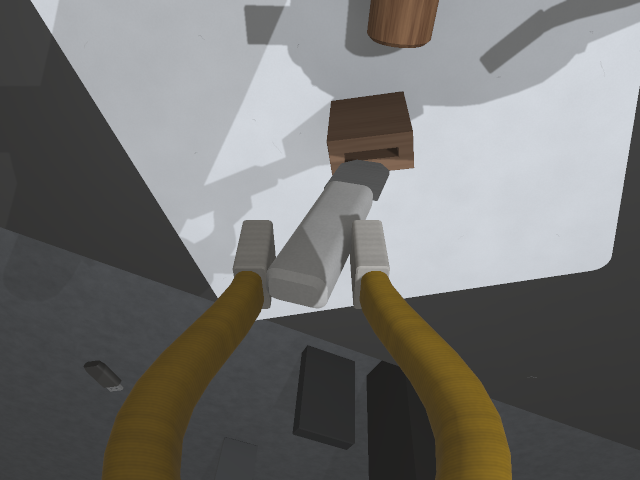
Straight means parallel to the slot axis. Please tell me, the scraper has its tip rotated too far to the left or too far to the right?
Too far to the right.
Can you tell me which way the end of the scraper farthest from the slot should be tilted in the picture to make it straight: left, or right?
Right
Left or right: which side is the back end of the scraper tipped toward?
Left
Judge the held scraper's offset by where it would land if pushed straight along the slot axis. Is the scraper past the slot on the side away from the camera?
Yes
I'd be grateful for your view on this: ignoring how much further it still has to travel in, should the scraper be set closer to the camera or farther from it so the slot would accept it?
closer
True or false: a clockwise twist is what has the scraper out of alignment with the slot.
True
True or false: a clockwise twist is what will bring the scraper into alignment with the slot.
False
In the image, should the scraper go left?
No
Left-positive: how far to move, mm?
-1.2 mm
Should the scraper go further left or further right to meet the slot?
right
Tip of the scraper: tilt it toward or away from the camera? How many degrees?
Toward, 8°
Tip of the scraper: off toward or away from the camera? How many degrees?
Away, 8°
